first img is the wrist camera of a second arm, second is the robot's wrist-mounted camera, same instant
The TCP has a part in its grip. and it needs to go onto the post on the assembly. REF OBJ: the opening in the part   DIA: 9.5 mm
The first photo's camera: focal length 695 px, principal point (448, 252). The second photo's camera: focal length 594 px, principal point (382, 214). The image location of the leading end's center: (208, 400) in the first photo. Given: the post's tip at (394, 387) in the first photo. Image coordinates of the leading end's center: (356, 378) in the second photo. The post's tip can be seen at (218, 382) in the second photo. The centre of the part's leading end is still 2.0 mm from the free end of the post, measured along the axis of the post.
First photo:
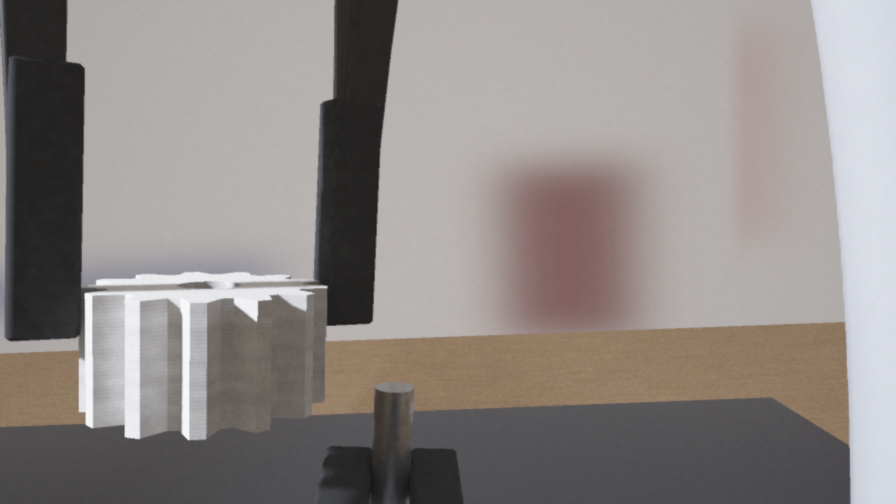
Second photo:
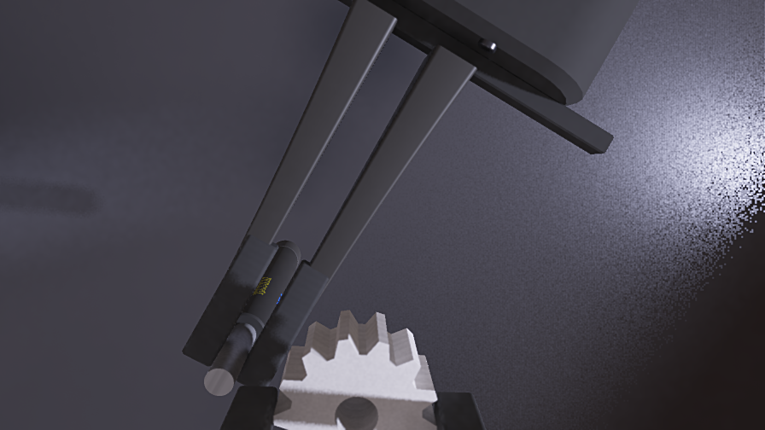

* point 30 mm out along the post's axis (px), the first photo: (401, 225)
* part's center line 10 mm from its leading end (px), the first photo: (209, 337)
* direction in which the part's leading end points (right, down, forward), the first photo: [-0.03, 1.00, 0.08]
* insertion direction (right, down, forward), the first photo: [-0.05, 1.00, 0.07]
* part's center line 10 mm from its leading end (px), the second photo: (356, 398)
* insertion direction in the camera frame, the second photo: [-0.03, -0.19, 0.98]
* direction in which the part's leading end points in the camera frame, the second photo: [-0.04, -0.19, 0.98]
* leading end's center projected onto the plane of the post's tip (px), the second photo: (356, 374)
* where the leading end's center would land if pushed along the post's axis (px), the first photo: (208, 413)
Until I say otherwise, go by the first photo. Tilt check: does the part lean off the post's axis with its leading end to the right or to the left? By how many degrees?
right, 1°
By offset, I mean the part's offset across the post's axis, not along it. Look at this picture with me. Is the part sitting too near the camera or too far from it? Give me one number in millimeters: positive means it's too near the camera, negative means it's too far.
+14.9 mm
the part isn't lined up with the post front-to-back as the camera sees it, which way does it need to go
back, away from the camera
